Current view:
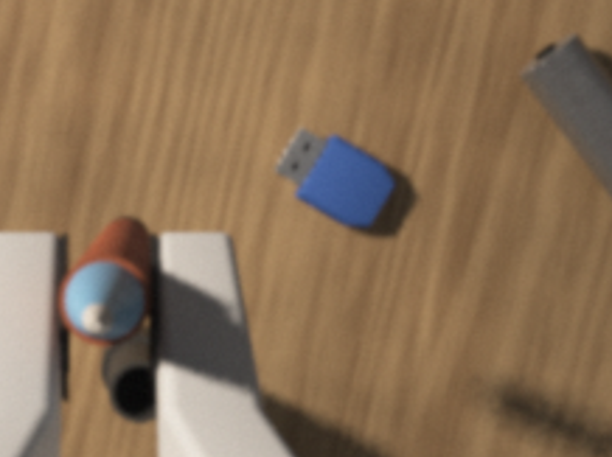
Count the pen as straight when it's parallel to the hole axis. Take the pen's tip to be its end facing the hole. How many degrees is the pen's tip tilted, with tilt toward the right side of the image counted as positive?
2°
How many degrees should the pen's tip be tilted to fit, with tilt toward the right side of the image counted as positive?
-2°
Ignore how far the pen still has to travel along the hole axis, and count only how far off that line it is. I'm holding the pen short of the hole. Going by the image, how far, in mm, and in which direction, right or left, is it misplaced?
3.7 mm, left
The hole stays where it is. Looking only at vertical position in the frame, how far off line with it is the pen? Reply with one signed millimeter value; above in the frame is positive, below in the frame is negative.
+38.1 mm
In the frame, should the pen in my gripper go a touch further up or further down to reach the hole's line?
down
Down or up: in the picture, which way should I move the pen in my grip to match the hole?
down
